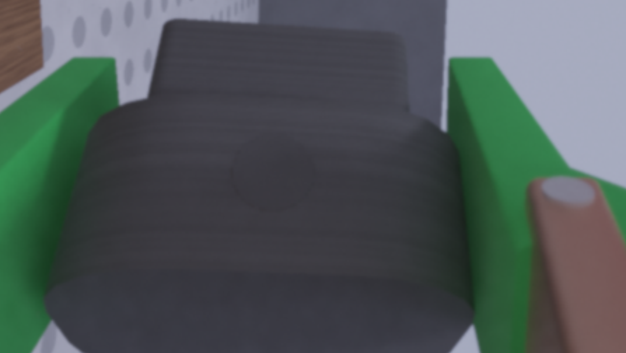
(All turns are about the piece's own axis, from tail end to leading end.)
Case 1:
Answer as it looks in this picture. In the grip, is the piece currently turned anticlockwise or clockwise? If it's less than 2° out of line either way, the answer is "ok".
clockwise
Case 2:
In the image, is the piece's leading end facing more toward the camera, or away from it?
away
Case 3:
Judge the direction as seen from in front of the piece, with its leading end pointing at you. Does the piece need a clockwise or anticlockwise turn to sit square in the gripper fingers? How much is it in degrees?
6° clockwise
